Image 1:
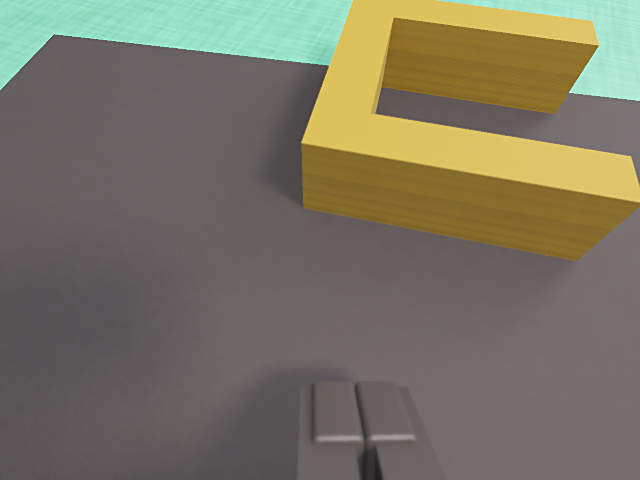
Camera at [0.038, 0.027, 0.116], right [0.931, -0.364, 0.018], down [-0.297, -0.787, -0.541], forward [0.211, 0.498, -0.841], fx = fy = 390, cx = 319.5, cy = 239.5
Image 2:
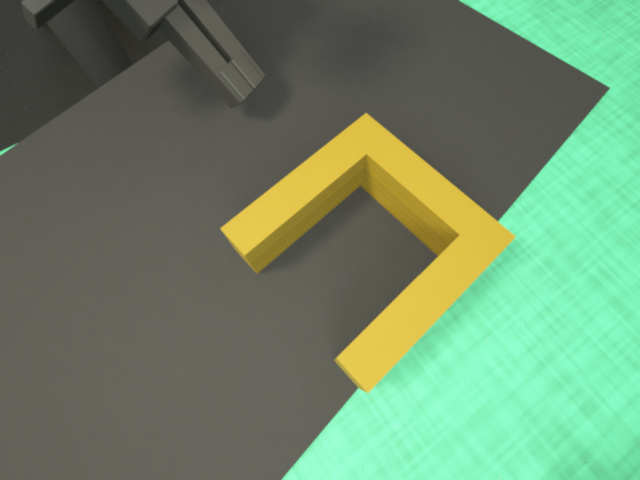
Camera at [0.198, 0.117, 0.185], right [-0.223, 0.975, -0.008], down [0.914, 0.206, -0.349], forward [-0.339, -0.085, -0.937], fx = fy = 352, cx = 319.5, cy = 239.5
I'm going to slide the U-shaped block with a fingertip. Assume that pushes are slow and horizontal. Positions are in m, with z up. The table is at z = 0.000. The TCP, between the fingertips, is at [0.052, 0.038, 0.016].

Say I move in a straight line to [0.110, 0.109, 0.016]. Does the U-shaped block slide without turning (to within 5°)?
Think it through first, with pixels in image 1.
The push goes from [353, 415] to [418, 152].
In image 1, it goes mostly up.
The center of mass is at [430, 106].
The push's line passes through the center of mass.
Pushing up, through the center of mass, slides it with almost no turn.
Answer: Yes
